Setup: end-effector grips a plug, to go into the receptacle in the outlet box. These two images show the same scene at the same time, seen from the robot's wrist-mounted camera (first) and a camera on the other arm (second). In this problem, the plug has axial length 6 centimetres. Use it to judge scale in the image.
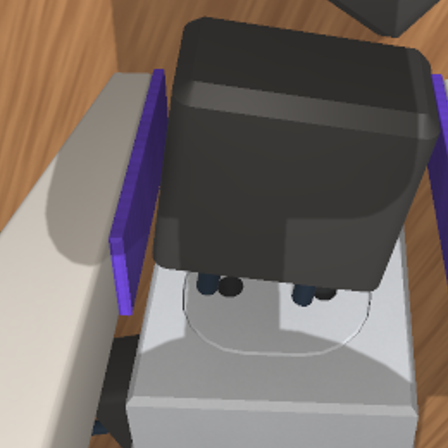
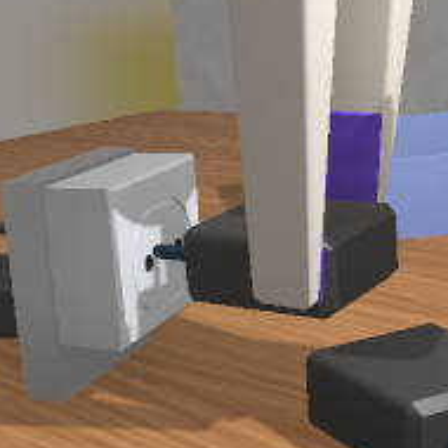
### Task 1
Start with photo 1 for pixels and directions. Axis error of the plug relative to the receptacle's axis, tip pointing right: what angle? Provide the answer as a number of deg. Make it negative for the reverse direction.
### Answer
-10

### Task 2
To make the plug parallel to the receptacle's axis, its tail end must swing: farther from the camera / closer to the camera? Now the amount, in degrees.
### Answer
1 deg farther

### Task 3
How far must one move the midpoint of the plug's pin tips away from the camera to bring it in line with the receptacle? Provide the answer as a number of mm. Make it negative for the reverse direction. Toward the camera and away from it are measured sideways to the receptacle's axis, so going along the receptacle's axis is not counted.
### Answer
+2.5

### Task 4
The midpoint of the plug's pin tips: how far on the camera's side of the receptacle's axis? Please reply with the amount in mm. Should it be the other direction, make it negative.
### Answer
+2.5

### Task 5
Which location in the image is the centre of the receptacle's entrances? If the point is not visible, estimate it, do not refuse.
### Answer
[277, 288]

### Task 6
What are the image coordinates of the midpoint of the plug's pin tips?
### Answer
[254, 293]

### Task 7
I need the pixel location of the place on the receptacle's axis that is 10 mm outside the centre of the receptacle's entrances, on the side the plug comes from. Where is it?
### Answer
[277, 256]

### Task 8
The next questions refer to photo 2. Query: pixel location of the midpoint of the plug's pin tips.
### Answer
[175, 242]

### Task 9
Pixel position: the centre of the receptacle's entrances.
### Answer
[163, 254]

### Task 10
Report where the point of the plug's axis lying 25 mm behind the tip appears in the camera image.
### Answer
[248, 248]

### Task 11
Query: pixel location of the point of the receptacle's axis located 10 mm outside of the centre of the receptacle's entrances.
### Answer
[194, 256]

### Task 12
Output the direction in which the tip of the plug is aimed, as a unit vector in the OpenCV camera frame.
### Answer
[-0.74, -0.09, 0.67]

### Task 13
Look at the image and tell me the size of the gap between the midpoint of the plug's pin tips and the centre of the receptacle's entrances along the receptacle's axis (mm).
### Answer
2.0

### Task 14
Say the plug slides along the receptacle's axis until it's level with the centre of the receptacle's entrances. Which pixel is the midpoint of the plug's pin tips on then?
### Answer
[169, 241]

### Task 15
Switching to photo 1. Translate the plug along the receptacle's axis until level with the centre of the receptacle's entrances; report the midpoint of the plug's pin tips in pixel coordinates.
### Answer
[254, 299]
